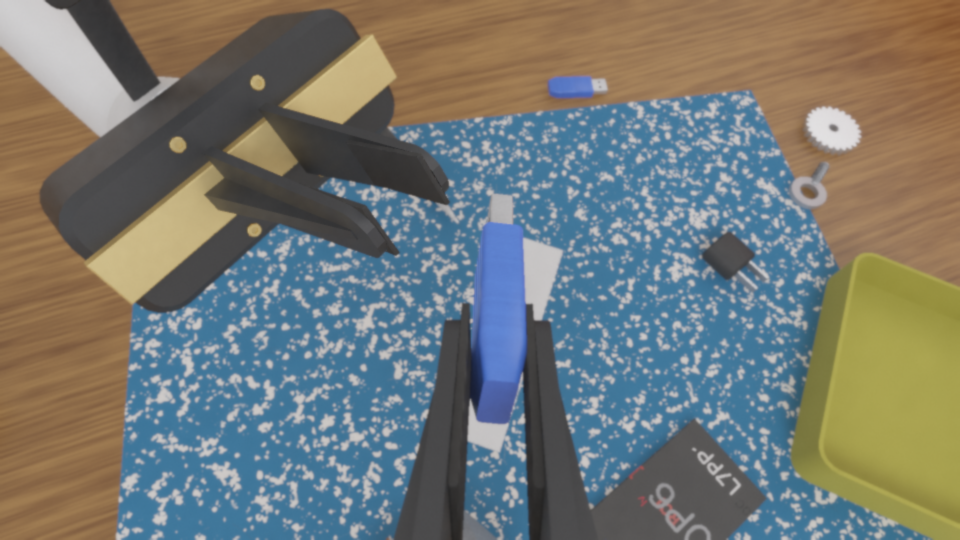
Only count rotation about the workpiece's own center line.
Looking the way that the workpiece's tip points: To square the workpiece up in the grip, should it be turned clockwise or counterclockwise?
Counterclockwise
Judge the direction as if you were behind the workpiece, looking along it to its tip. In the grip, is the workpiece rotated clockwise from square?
Yes
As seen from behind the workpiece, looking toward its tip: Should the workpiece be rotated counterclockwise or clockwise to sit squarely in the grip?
Counterclockwise
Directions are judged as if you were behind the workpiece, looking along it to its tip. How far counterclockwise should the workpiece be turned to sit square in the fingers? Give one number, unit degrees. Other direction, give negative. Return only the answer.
8
